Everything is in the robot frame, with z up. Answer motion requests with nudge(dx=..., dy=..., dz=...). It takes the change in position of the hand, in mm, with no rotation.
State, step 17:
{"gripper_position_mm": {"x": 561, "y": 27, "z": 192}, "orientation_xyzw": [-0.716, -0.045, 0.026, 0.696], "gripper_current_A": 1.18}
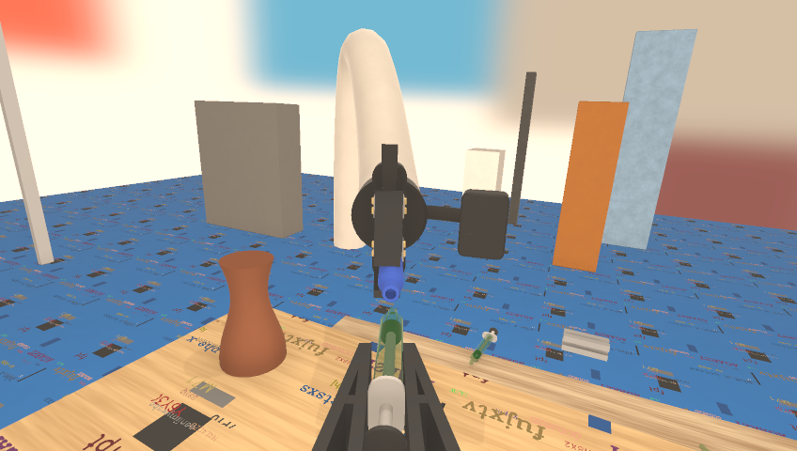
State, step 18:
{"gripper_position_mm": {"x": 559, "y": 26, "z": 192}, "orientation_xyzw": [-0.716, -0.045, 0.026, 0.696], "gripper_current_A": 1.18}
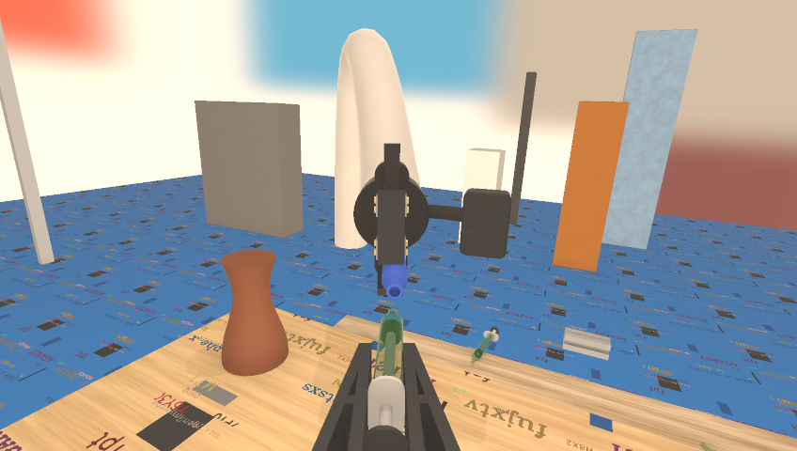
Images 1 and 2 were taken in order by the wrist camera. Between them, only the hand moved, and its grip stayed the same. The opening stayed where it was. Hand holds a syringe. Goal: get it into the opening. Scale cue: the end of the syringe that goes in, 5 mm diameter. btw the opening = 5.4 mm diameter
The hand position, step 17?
{"x": 561, "y": 27, "z": 192}
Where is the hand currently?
{"x": 559, "y": 26, "z": 192}
